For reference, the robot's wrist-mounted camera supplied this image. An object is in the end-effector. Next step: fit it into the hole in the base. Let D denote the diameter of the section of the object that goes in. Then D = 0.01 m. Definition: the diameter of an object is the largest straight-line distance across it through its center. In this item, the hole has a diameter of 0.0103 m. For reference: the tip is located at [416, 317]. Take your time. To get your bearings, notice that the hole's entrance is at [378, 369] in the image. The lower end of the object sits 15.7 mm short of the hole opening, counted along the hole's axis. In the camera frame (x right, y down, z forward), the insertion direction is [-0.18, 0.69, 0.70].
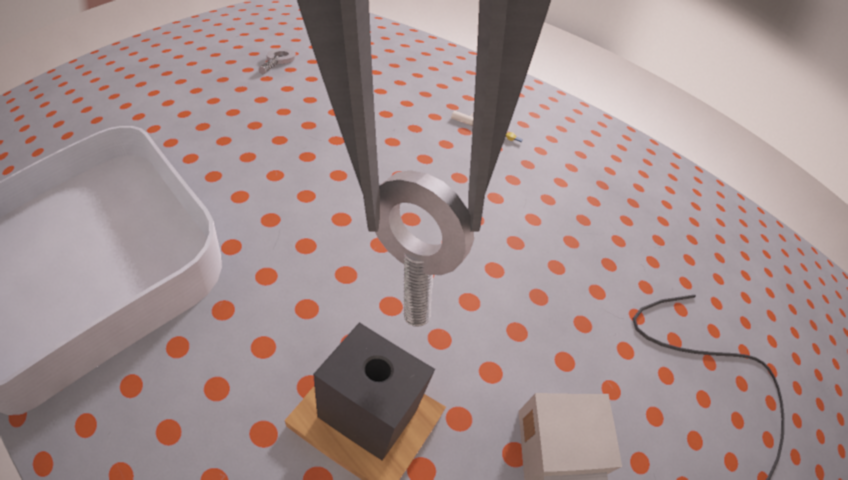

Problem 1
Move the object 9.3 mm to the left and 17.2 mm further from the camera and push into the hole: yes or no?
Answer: No. That move goes the wrong way. Swing the object's top 8.9° to the right and 2.6° nearer to the camera, pivoting on its tip. Shift the object 9.3 mm to the left and 17.2 mm nearer to the camera. Then push it straight in.
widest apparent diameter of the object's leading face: 26 px
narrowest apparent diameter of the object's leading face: 20 px
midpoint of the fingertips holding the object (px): [424, 224]
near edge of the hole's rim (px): [374, 380]
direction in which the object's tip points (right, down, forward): [-0.03, 0.75, 0.66]
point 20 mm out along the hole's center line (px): [383, 342]
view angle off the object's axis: 38.5°
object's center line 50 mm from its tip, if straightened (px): [445, 219]
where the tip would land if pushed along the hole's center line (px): [410, 338]
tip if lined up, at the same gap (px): [382, 349]
